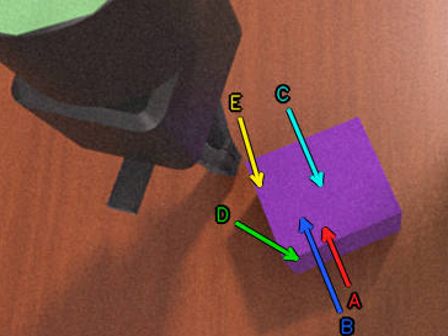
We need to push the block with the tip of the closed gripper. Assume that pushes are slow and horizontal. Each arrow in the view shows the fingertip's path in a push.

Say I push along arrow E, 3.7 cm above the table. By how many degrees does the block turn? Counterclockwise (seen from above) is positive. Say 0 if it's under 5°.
23
